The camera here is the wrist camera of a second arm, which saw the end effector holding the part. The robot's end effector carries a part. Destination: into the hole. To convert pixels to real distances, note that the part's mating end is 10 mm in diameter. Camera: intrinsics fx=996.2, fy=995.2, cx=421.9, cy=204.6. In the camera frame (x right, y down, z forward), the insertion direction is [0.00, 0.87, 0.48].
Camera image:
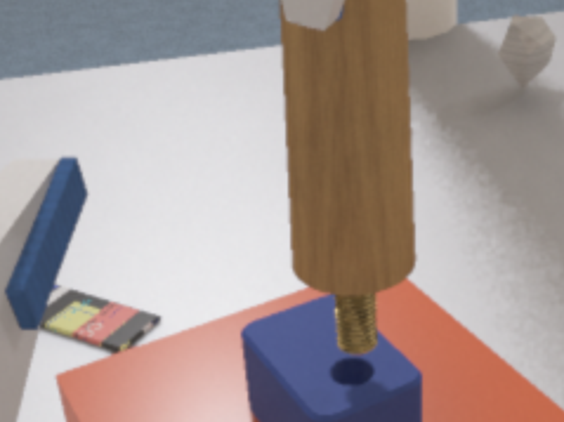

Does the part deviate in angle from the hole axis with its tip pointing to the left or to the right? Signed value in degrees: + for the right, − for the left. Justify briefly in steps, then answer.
Tip at [357, 343]
50 mm back along its center line: [349, 157]
If it were straight, that would be at [349, 157]
The difference has a component of 0.0 px to the right
At about 4.63 px/mm, that's 0.0 / 4.63 = 0.0 mm
Its upper end leans asin(0.0 / 50) = 0° that way
So: 0
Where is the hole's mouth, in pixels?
[352, 371]
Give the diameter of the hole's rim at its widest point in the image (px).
44 px
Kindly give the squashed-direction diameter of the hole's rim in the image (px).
27 px
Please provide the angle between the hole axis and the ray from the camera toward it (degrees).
52°
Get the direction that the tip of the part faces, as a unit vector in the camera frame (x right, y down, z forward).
[0.00, 0.87, 0.48]
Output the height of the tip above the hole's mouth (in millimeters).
8.3 mm
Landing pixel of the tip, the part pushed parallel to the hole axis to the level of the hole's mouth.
[358, 370]
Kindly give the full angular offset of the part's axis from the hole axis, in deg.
0°
